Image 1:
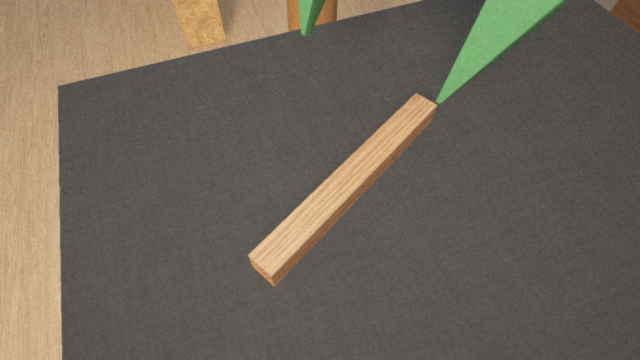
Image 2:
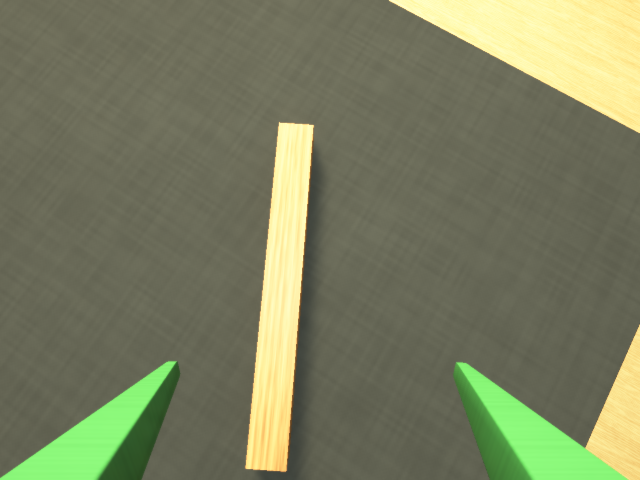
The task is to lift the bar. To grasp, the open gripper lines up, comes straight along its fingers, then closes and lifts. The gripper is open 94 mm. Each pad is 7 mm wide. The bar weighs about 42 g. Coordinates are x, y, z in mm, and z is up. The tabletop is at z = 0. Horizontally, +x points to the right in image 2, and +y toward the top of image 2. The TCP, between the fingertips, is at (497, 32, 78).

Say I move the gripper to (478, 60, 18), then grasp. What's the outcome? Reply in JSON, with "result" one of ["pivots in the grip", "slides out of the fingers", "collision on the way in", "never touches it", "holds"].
{"result": "holds"}

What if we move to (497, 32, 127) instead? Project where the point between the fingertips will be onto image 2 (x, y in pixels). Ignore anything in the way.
(316, 416)

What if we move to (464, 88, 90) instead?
(220, 196)

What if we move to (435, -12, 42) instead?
(171, 458)

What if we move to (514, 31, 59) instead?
(360, 359)
